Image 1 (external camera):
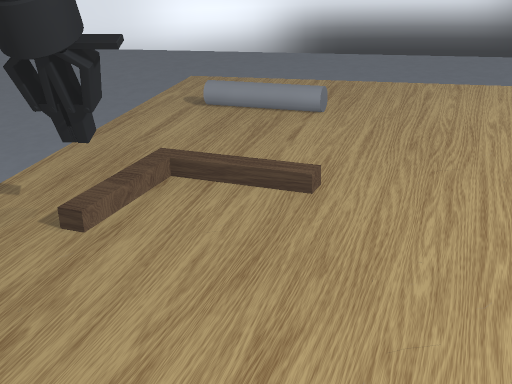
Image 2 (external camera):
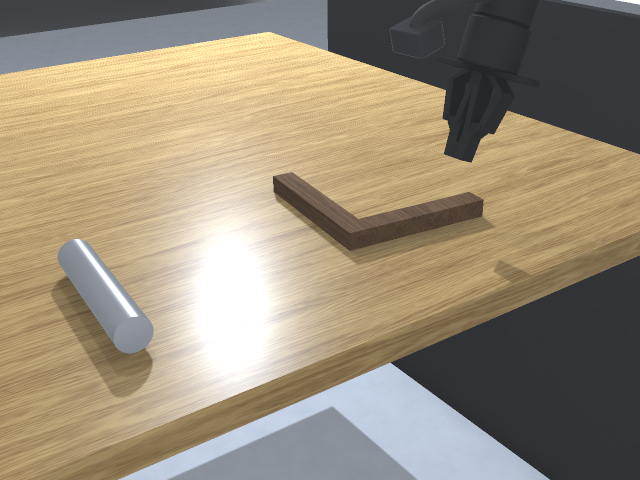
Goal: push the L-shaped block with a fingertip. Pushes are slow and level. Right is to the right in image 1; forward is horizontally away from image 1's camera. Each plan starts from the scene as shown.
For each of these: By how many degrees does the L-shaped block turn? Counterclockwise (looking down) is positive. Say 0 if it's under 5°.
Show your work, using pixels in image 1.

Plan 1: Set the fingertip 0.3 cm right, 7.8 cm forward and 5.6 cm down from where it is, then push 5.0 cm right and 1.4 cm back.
Center of mass: [183, 178]
Path: [109, 167] to [159, 170]
Looking along the push, its line passes 0.4 cm left of the center of mass.
That leaves almost no lever to turn it.
Answer: 0

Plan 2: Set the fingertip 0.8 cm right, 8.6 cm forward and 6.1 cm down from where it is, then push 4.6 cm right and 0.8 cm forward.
Center of mass: [183, 178]
Path: [116, 169] to [165, 165]
Looking along the push, its line passes 4.4 cm left of the center of mass.
Pushing on the left turns it clockwise.
Answer: -10
